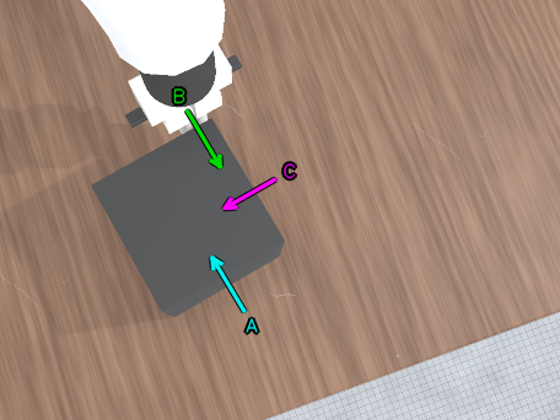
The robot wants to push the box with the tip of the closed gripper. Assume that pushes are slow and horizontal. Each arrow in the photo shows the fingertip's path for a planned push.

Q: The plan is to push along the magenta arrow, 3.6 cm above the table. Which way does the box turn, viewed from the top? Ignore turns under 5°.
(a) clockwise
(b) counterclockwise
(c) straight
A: c

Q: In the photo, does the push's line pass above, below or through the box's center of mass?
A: Through it

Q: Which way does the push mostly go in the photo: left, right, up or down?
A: left

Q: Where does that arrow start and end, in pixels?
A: From (274, 179) to (224, 208)
